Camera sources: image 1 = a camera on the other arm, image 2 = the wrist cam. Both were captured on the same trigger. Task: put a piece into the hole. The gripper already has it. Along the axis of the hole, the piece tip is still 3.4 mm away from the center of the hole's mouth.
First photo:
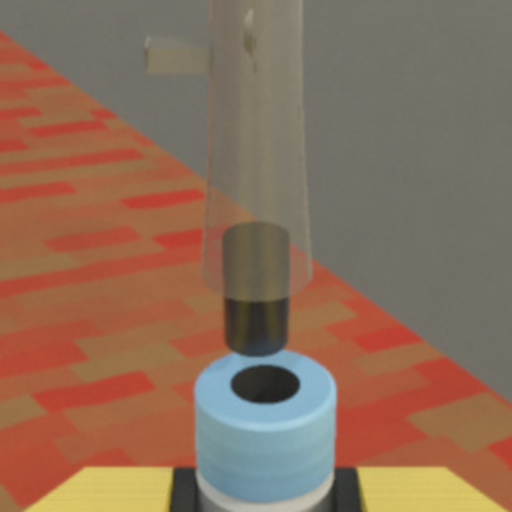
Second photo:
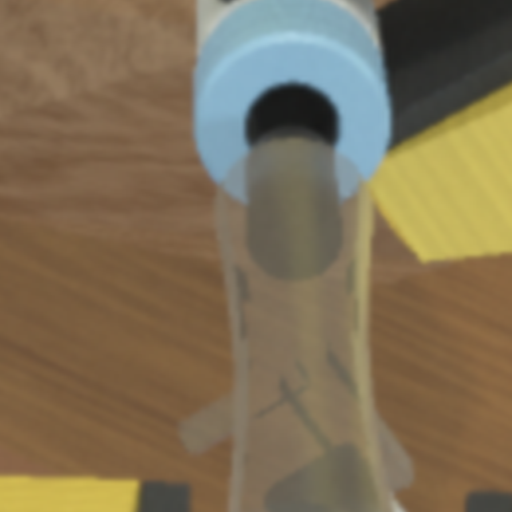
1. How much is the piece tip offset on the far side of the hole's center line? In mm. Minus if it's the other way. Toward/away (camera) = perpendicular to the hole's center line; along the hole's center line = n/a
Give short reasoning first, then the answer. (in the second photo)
The second photo: tip at (290, 168), hole at (292, 127)
The first photo: tip at (256, 340), hole at (265, 384)
Let g be the gap along the axis, d the offset away from the second photo's camera, and s the offset to the right in the second photo
s ≈ -0.2 mm
In the second photo it looks 2.2 mm out along the axis: 0.38 g + 0.92 d = 2.2
In the first photo it looks 3.2 mm out along the axis: 0.83 g + 0.28 d - 0.48 s = 3.2
Solving: g = 3.4 mm, d = 1.0 mm
Answer: +1.0
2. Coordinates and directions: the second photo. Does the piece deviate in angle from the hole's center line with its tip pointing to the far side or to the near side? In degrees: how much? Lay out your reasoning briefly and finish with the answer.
If it were straight, the piece would be seen about 23° from end-on
It's seen about 23° from end-on
Its rear end leans 23 - 23 = 0°
Answer: 0°
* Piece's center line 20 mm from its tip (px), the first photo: (256, 90)
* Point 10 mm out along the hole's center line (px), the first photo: (265, 267)
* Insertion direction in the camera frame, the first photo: [0.00, 0.92, 0.40]
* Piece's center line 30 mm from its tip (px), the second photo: (306, 444)
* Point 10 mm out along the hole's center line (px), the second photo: (297, 202)
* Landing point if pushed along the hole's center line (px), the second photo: (289, 143)
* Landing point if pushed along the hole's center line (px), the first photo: (256, 379)
